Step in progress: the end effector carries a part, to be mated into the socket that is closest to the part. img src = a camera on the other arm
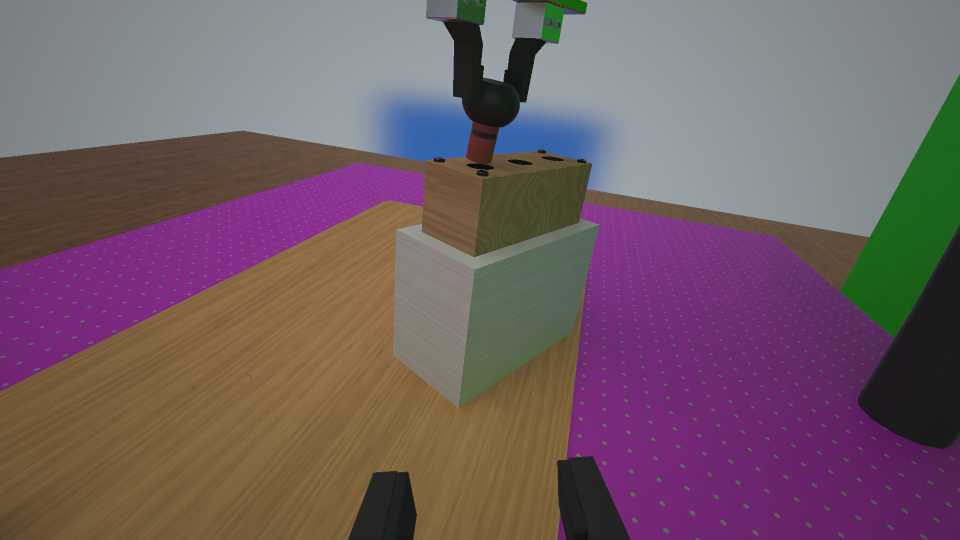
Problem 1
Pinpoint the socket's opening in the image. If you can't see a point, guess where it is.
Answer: (480, 166)
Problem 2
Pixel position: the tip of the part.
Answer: (478, 159)
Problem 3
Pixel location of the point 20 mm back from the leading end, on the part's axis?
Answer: (486, 123)
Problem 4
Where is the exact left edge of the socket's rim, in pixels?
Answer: (466, 164)
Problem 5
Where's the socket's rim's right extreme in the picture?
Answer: (494, 168)
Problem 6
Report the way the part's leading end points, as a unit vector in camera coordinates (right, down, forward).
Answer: [-0.21, 0.84, 0.50]
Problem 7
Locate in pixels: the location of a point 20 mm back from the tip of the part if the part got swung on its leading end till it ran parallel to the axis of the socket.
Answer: (482, 122)
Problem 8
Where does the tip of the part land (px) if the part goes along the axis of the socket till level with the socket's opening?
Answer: (477, 165)
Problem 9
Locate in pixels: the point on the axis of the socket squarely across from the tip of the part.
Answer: (481, 160)
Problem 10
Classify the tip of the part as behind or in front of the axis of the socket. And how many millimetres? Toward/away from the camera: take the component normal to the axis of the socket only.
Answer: Can't tell exactly from this view: probably between 6.0 mm in front and 6.0 mm behind. A closer look or another angle would help.
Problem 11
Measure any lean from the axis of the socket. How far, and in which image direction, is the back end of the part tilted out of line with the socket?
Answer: 6° to the right
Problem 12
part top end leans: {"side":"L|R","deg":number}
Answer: {"side":"R","deg":6}
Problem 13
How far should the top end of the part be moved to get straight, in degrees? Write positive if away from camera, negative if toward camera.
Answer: +5°
